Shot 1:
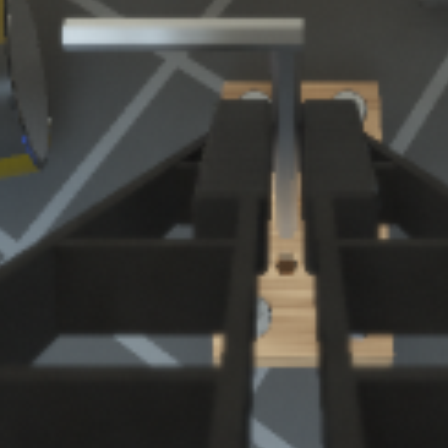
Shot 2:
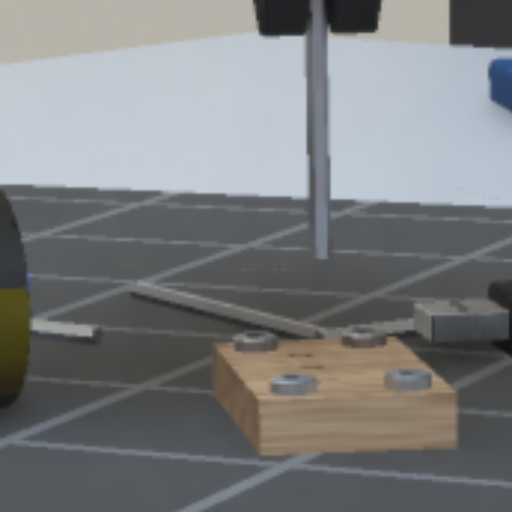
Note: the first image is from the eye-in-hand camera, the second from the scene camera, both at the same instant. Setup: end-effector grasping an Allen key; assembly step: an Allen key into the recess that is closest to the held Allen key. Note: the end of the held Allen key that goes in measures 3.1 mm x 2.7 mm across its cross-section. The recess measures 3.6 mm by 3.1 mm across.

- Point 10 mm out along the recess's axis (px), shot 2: (321, 307)
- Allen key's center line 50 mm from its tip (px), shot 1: (286, 74)
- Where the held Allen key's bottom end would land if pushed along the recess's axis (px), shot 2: (322, 378)
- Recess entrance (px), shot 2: (322, 379)
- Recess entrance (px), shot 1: (286, 263)
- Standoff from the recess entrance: 16.9 mm

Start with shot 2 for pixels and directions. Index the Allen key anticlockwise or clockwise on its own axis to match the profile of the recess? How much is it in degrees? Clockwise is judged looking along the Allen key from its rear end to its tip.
Unclear from this view: probably between 16 degrees clockwise and 26 degrees anticlockwise. A closer look or another angle would help.
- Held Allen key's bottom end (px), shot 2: (320, 258)
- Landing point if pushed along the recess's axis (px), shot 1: (286, 262)
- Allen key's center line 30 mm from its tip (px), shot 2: (316, 42)
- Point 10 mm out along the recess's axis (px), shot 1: (286, 244)
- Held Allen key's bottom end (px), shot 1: (286, 229)
